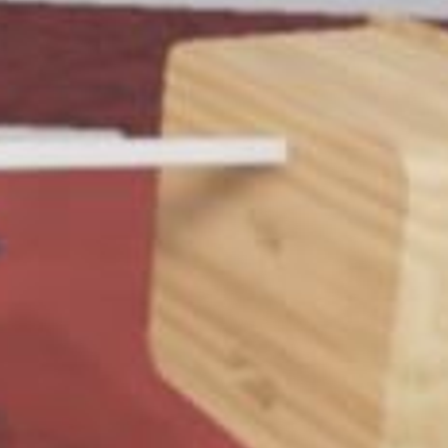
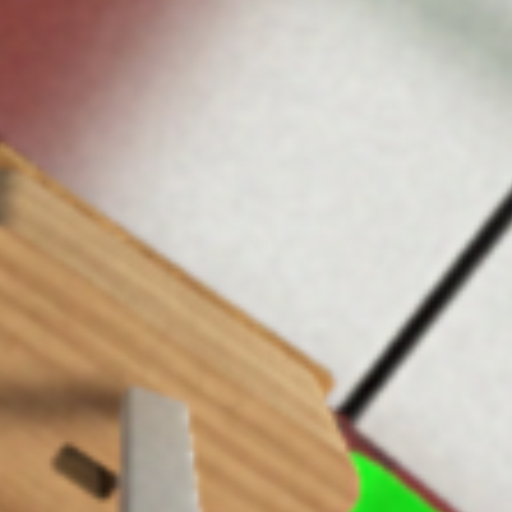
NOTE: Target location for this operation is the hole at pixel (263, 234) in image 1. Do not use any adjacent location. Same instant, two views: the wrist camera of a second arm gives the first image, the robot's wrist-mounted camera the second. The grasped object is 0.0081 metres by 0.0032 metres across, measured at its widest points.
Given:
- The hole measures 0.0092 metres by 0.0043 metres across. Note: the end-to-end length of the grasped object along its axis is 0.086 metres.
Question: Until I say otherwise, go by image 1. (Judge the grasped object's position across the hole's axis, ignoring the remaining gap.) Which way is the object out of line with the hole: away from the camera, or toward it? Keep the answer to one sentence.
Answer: It is out of line toward the camera.

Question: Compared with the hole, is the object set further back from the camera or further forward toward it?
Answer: Further forward

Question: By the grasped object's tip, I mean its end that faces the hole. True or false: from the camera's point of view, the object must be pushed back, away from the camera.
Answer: True

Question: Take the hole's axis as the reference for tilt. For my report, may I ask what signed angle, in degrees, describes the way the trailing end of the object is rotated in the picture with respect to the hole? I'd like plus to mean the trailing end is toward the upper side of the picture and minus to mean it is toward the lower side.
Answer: +5°

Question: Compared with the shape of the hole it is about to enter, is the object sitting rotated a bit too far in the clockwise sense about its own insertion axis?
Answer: No

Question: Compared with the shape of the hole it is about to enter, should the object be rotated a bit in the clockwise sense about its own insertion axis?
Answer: Yes

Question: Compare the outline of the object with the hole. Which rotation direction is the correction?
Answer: Clockwise

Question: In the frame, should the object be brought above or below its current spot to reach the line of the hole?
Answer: Below

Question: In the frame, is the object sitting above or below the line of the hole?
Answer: Above

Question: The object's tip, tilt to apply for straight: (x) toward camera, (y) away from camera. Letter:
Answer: y

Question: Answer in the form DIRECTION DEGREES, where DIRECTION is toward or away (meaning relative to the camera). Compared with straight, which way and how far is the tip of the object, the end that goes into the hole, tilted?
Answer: toward 4

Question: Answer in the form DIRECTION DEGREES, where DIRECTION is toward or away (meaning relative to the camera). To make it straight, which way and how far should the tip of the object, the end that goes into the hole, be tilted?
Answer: away 4
